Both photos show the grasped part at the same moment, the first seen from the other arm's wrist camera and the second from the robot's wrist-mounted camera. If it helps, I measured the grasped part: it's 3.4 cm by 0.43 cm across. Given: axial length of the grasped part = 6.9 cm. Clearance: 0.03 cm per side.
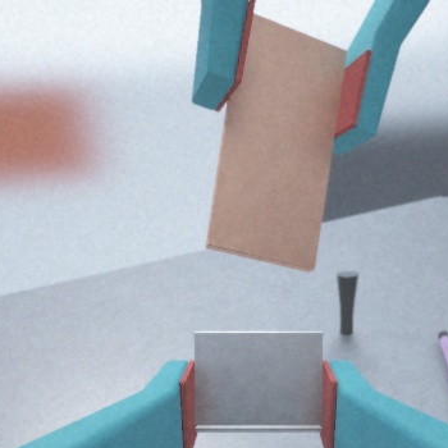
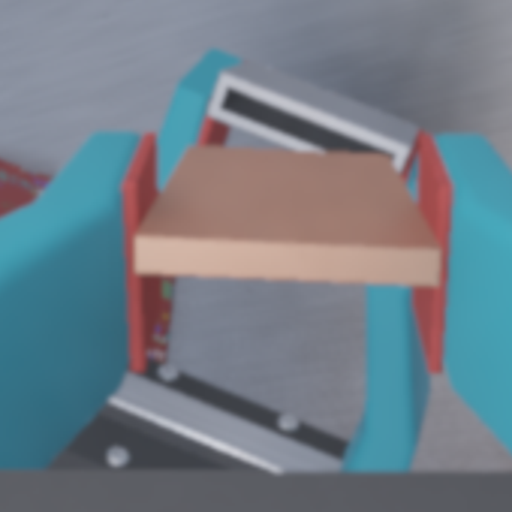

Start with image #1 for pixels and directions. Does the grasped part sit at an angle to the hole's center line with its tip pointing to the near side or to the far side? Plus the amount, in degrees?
Near side, 3 degrees

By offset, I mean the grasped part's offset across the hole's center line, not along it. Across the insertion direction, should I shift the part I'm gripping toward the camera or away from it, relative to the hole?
I should shift it away from the camera.

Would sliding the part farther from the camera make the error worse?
No

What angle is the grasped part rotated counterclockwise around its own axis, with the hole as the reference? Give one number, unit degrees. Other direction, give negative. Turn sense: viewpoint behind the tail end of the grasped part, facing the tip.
18

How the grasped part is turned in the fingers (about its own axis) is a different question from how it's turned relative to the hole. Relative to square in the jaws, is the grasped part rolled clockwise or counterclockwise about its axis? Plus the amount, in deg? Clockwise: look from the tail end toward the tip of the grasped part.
Clockwise, 2 degrees
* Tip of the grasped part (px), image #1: (261, 259)
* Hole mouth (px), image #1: (258, 332)
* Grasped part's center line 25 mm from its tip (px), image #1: (273, 178)
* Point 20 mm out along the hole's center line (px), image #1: (258, 267)
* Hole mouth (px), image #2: (307, 130)
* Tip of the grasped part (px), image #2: (288, 162)
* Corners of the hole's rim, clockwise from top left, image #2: (227, 85), (397, 153), (387, 176), (218, 109)
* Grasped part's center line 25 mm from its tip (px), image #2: (288, 189)
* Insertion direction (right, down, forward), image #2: [0.15, -0.20, 0.97]
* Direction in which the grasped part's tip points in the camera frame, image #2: [-0.01, -0.20, 0.98]
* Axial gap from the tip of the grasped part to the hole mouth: 21.8 mm
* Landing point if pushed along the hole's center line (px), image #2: (306, 144)
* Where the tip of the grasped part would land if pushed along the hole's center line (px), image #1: (261, 331)
